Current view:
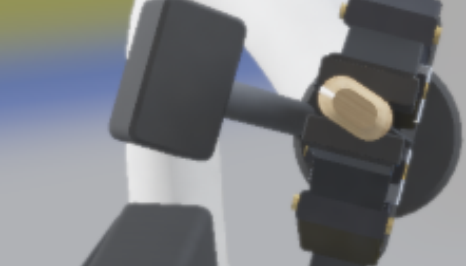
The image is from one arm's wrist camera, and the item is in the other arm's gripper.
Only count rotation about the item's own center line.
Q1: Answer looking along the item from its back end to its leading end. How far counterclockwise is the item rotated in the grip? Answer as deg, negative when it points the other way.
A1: 19
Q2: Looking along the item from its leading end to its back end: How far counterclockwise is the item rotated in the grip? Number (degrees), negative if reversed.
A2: -19
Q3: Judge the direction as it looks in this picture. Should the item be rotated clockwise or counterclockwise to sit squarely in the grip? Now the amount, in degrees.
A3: Counterclockwise, 19°
